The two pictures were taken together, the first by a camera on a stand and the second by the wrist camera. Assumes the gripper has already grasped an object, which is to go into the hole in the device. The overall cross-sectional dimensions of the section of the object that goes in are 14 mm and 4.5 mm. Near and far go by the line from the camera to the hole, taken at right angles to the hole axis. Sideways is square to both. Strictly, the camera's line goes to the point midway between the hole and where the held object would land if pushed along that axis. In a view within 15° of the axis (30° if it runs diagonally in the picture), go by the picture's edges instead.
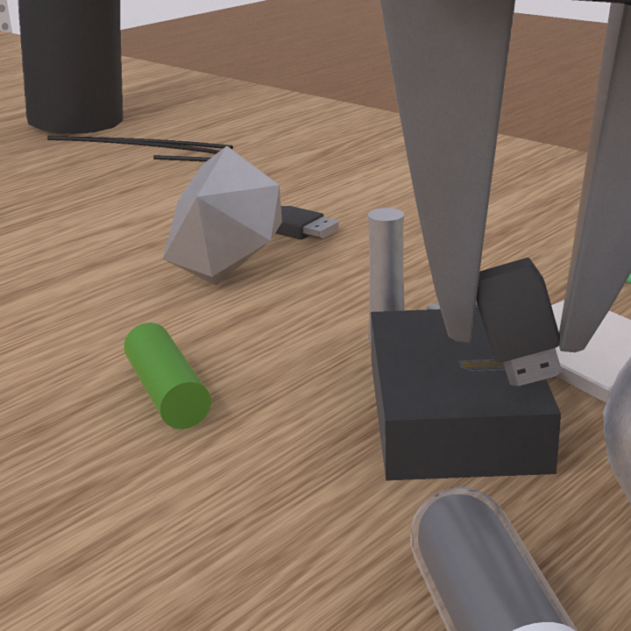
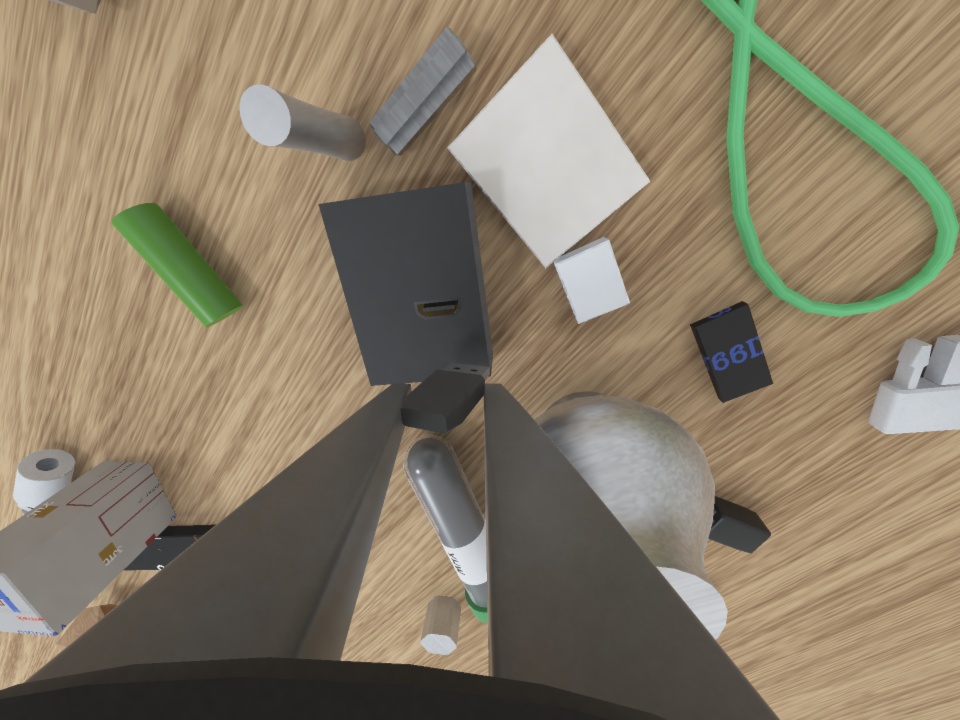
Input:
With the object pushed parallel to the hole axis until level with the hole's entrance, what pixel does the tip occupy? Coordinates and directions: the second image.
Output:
[473, 361]
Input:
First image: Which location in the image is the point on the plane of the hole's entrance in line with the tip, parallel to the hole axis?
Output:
[534, 401]
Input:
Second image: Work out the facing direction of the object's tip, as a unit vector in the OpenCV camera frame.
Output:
[0.37, -0.38, 0.84]
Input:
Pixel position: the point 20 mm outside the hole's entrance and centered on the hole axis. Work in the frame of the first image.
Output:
[490, 302]
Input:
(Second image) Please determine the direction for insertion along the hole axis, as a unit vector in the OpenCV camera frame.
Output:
[0.08, -0.42, 0.90]
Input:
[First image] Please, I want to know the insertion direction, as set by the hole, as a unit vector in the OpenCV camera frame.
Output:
[0.04, 0.89, 0.44]
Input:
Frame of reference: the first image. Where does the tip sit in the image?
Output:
[535, 377]
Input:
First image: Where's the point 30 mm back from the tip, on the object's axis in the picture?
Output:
[506, 279]
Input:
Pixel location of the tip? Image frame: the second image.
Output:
[470, 370]
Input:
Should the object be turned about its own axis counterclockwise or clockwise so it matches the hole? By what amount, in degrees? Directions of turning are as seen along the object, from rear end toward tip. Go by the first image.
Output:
Counterclockwise, 4.0°
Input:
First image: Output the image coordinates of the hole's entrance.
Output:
[488, 365]
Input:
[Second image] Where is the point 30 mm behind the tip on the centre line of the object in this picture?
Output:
[428, 415]
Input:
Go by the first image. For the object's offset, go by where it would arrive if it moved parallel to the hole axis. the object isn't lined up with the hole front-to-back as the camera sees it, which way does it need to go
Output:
back, away from the camera
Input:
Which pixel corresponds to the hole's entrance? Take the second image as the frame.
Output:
[438, 309]
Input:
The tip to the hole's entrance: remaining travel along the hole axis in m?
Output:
0.0073 m
